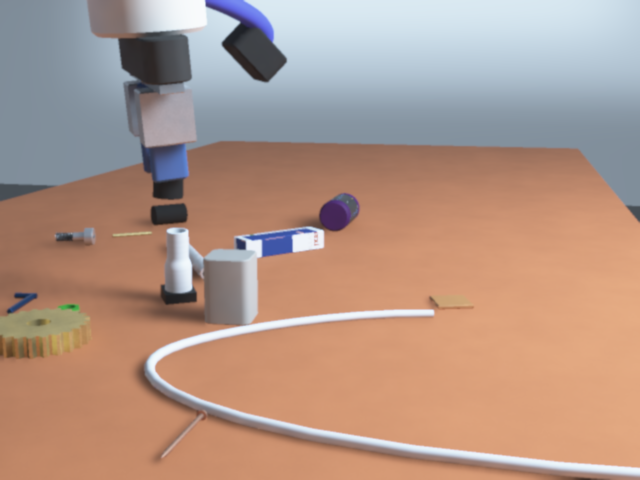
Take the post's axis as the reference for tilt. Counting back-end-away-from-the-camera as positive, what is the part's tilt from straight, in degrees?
5 degrees
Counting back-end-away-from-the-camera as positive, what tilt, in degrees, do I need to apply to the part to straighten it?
-5 degrees
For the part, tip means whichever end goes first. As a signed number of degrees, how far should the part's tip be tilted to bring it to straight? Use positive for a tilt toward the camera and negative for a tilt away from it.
-5°
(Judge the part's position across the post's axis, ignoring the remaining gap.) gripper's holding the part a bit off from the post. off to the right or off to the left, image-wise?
to the left
